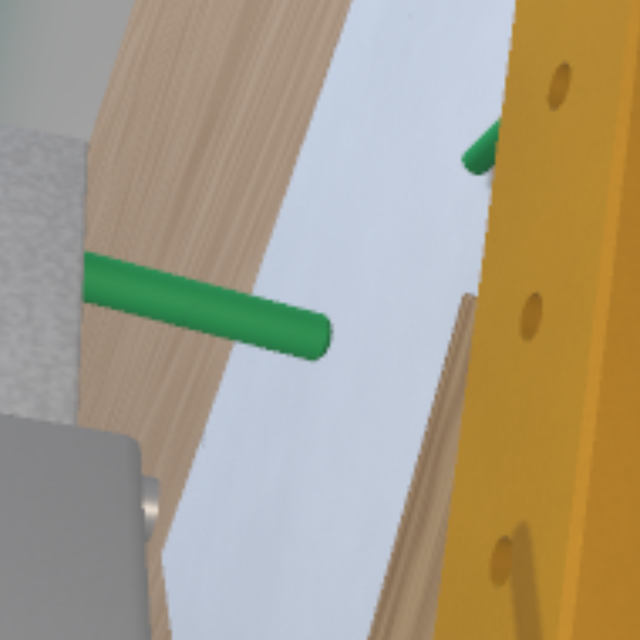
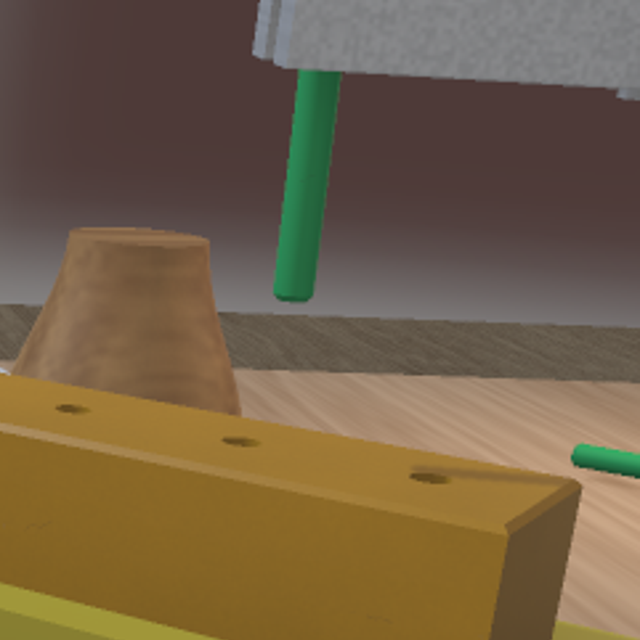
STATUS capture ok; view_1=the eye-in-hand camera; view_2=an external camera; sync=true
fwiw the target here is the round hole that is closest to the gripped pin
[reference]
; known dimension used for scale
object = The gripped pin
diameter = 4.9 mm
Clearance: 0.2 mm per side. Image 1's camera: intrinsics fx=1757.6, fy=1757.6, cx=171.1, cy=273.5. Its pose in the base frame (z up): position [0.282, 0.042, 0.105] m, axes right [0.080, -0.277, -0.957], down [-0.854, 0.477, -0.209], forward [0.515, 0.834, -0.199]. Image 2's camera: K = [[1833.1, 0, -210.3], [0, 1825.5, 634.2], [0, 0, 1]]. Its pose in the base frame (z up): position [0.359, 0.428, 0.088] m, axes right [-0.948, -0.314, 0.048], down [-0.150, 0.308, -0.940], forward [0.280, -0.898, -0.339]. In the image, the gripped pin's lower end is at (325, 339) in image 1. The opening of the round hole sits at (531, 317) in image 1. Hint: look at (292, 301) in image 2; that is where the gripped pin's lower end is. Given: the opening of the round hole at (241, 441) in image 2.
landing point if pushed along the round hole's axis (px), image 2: (270, 455)
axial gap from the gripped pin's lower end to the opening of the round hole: 19.9 mm
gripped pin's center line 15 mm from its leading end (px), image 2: (307, 177)
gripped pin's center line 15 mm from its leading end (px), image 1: (187, 303)
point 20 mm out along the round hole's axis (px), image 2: (262, 290)

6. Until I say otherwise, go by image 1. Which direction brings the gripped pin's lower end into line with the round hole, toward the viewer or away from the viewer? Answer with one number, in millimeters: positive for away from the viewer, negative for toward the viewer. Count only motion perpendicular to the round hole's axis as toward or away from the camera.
-3.0

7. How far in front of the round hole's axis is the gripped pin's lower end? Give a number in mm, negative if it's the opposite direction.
-3.0
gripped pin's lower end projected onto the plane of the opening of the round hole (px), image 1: (505, 378)

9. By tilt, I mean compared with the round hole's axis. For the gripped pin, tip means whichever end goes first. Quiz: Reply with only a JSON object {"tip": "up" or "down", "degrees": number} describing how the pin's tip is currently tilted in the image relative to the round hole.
{"tip": "down", "degrees": 3}

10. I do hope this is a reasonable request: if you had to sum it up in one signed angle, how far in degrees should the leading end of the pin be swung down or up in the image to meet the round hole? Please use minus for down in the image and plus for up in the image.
+3°
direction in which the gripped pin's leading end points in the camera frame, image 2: [-0.04, 0.96, 0.29]
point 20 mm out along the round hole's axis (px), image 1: (347, 276)

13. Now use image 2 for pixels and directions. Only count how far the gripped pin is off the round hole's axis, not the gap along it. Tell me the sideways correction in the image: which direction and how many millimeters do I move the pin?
Left, 3.8 mm
